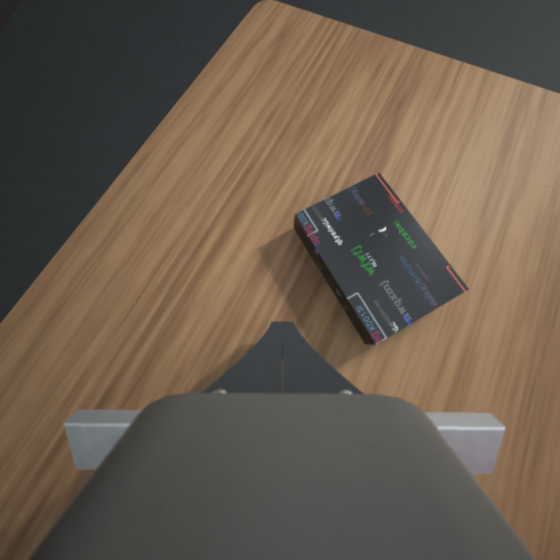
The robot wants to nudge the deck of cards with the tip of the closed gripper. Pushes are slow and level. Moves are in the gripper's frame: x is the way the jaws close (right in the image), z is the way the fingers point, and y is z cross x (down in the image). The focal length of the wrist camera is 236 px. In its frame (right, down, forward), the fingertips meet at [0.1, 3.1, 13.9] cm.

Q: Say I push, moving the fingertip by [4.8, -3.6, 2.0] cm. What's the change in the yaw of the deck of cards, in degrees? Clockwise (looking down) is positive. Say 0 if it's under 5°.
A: 0

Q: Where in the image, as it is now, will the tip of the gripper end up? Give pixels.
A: [359, 266]

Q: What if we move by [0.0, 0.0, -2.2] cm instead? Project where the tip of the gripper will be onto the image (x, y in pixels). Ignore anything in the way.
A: [282, 352]

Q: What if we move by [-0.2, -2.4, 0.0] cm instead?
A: [279, 293]
